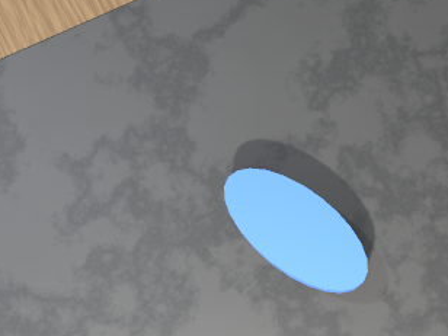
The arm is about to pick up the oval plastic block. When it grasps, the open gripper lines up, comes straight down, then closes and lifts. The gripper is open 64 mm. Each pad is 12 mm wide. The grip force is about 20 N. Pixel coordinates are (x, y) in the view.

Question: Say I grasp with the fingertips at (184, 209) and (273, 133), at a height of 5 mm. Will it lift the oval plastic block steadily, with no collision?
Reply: No.
